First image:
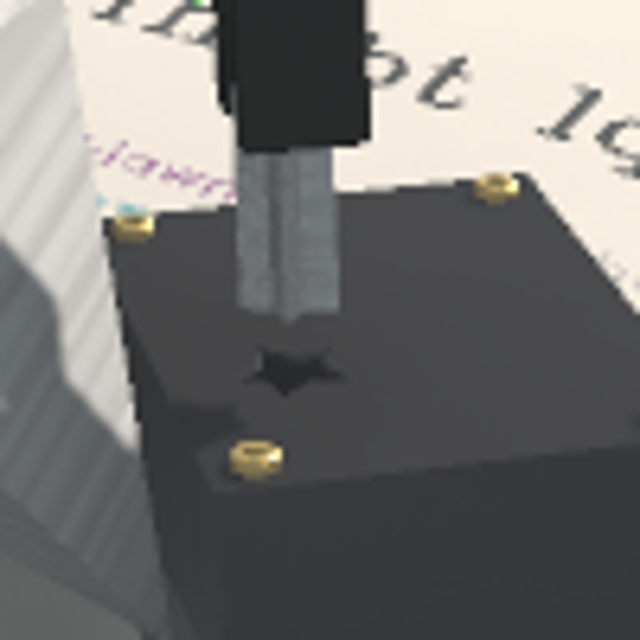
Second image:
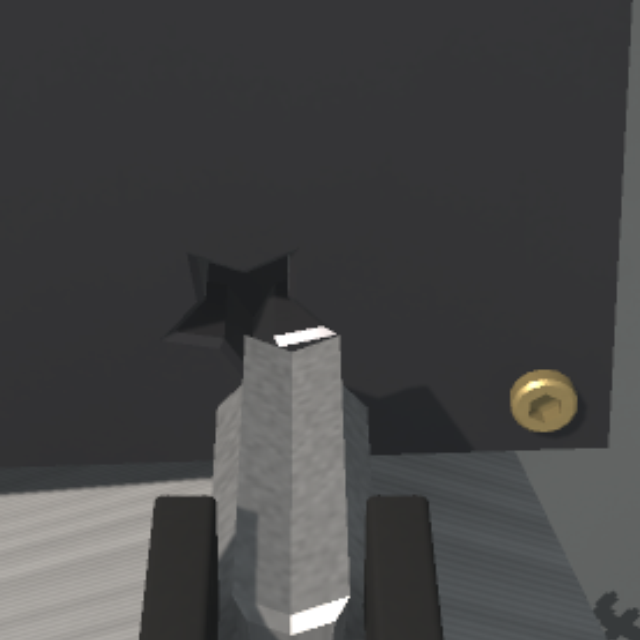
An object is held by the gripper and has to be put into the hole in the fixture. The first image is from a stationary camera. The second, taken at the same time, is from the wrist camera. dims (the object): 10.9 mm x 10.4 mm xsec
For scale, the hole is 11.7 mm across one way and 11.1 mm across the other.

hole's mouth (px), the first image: (289, 370)
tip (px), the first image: (292, 308)
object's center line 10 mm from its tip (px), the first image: (288, 220)
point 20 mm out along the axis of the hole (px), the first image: (281, 196)
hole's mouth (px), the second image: (247, 313)
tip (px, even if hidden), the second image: (292, 381)
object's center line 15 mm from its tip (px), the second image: (291, 526)
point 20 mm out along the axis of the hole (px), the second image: (239, 489)
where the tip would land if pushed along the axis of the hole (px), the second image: (292, 312)
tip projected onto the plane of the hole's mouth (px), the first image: (295, 382)
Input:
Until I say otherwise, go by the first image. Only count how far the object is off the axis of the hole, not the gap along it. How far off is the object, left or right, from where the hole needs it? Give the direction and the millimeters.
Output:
0.6 mm right
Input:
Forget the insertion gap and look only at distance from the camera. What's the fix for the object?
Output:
Move it away from the camera.
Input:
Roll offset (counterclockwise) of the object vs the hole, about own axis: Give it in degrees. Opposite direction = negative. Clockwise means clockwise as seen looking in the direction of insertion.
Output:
-2.5
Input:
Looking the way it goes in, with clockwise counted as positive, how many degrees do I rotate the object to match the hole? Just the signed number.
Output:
-2.5
